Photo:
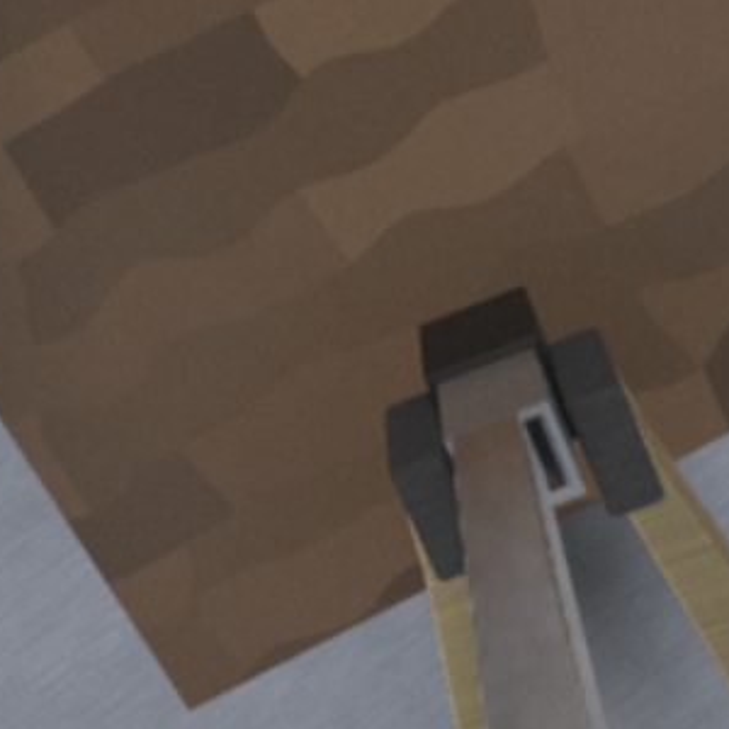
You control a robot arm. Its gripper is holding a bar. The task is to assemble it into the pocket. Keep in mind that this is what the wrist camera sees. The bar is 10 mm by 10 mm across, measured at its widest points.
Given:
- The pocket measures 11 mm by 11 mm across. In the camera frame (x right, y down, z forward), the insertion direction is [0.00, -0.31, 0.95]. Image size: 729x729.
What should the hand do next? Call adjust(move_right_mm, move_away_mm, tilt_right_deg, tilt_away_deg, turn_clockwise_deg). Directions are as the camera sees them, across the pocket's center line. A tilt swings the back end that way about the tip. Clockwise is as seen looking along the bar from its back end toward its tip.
adjust(2.1, 3.1, 0, 1, 0)
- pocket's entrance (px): [515, 468]
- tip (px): [497, 457]
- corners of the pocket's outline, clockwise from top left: [462, 448], [539, 419], [568, 488], [492, 516]
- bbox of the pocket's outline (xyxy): [462, 419, 568, 516]
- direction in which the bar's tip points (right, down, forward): [0.01, -0.30, 0.95]
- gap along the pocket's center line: 2.2 mm
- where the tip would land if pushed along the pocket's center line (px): [496, 450]
